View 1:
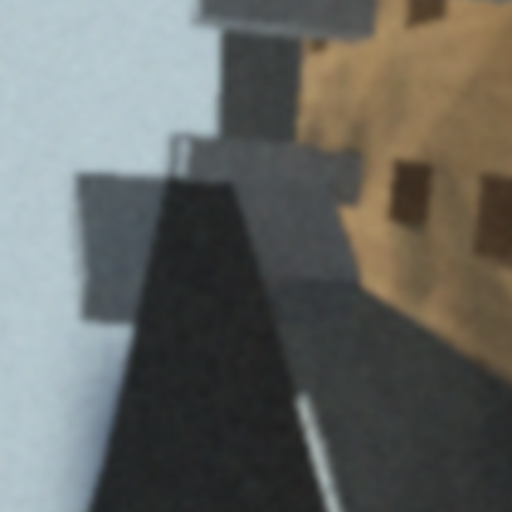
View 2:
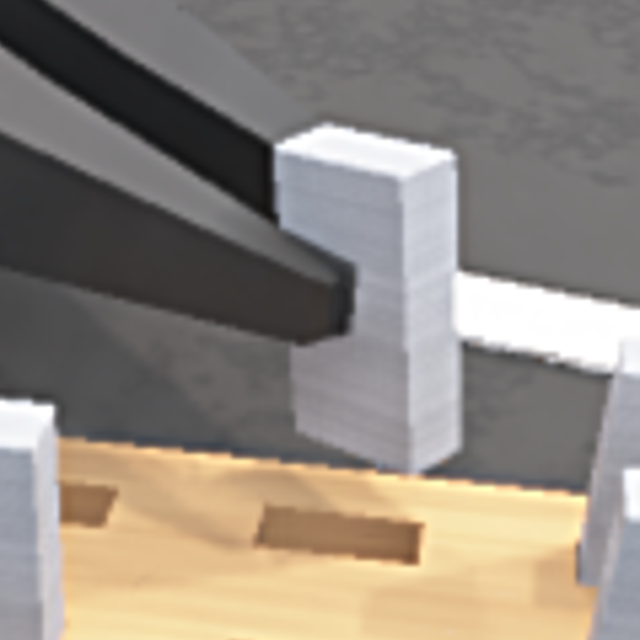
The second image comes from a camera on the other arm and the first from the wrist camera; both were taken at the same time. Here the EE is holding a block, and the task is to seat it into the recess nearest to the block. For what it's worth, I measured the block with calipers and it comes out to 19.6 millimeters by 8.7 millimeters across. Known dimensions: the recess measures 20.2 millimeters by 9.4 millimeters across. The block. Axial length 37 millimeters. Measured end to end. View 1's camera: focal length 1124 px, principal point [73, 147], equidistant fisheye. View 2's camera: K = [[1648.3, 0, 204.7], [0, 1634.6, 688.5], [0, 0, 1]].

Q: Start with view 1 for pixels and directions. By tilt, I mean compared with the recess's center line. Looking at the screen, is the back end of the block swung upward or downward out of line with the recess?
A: downward
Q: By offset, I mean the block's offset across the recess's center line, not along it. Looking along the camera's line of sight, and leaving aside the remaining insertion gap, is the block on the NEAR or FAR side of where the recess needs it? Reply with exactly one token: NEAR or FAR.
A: FAR
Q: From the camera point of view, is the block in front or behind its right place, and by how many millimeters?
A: Behind, 3.7 mm
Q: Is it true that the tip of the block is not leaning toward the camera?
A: Yes
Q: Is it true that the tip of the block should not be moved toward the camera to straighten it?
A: No
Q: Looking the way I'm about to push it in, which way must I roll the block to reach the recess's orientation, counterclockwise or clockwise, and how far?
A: Counterclockwise, 38°.
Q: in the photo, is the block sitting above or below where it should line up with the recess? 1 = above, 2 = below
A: 2
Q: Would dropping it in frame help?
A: No
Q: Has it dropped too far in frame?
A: Yes
